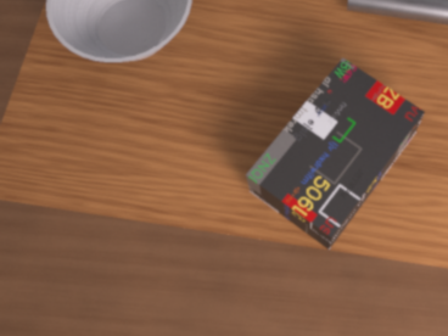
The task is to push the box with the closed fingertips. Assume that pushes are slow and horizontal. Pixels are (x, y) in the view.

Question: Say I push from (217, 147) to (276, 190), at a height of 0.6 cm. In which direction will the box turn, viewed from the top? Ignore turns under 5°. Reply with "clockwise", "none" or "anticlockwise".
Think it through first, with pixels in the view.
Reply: In the view, it goes mostly right.
The center of mass is at (336, 152). Projected to the push's height, it's at (334, 159).
The push's line passes below the center of mass.
Pushing right, below the center of mass, turns it counterclockwise.
Answer: anticlockwise
